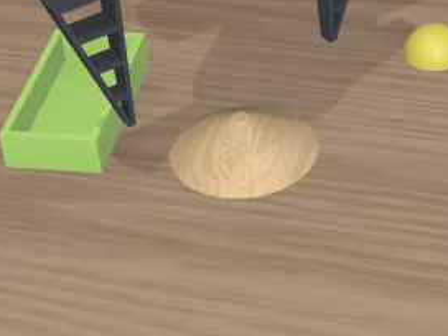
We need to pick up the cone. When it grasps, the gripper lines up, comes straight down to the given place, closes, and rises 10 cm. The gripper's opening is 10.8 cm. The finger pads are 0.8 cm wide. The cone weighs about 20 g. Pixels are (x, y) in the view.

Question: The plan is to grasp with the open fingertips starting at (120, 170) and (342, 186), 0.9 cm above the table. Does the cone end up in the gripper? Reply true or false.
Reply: false
